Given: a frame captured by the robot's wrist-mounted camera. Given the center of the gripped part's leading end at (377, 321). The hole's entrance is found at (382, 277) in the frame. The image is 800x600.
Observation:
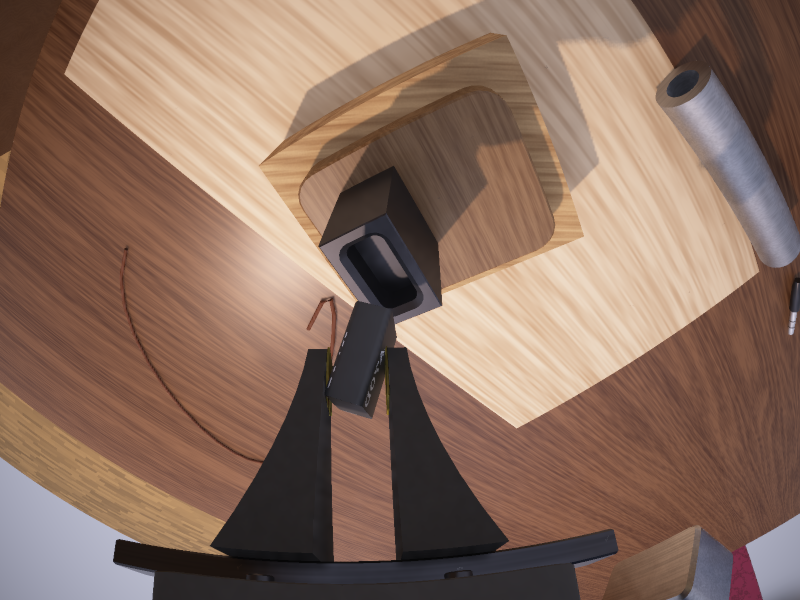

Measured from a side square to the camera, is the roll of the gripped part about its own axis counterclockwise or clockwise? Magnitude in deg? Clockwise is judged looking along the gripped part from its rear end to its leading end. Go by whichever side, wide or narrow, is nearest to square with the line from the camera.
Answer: Counterclockwise, 12 degrees

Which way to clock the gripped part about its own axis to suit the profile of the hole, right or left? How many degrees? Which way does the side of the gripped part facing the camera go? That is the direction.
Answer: Left, 31 degrees

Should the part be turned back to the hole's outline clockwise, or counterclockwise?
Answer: counterclockwise

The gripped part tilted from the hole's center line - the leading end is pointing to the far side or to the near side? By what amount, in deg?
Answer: Near side, 31 degrees

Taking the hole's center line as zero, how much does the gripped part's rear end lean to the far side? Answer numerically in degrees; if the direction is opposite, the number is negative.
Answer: 31

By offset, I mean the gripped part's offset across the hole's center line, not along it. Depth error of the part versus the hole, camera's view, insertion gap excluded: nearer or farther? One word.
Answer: farther

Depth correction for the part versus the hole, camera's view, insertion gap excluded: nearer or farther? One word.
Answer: nearer

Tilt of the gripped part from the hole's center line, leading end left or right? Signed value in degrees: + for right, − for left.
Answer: 10

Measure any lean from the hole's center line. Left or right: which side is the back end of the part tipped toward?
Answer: Left
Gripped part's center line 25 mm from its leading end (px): (350, 407)
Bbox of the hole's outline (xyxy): [341, 235, 420, 315]
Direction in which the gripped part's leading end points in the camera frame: [0.27, -0.89, 0.38]
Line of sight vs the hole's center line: 34 degrees
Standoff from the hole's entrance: 18.3 mm
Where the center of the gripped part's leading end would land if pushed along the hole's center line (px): (382, 283)
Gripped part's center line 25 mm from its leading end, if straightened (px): (369, 389)
